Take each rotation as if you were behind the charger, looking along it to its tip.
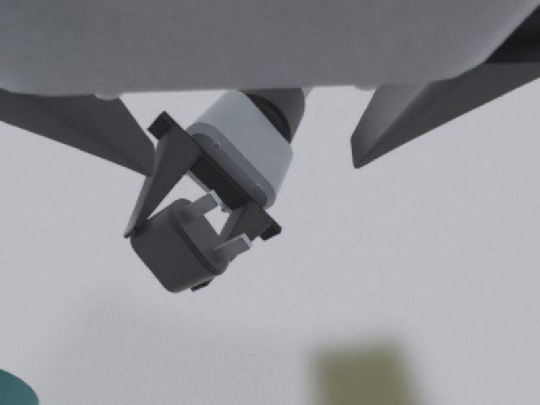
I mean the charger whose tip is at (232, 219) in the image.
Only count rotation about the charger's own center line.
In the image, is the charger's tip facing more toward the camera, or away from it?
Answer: toward
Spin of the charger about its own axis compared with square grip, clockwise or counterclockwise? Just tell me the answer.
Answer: counterclockwise
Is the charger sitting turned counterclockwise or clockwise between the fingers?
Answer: counterclockwise
